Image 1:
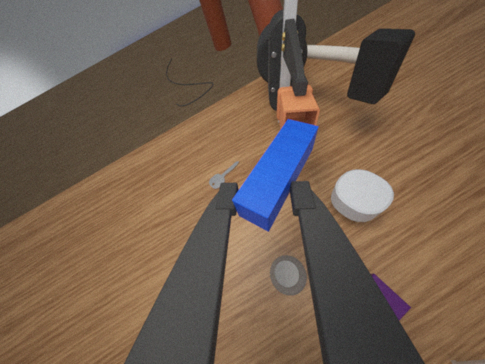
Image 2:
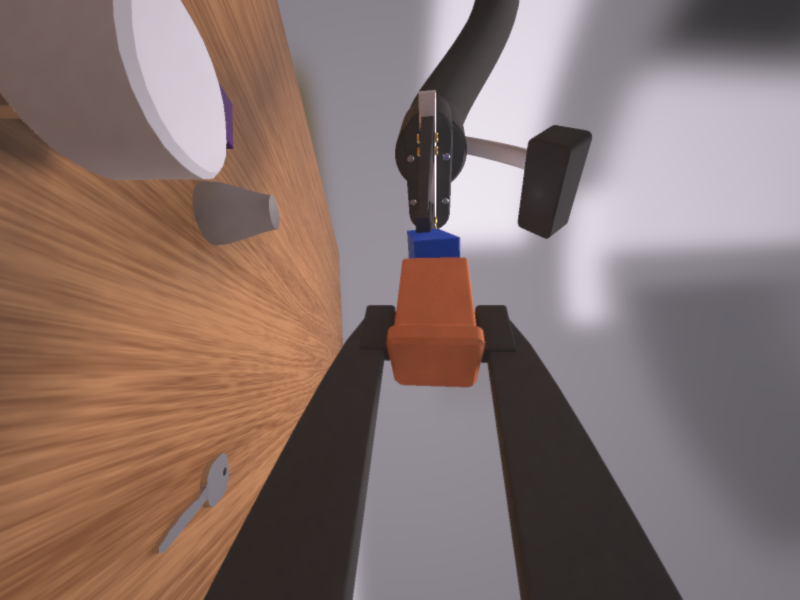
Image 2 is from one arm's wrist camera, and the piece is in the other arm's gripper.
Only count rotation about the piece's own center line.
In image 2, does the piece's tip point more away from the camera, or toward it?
Toward

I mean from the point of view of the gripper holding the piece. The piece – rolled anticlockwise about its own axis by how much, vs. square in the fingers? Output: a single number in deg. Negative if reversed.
+2.3
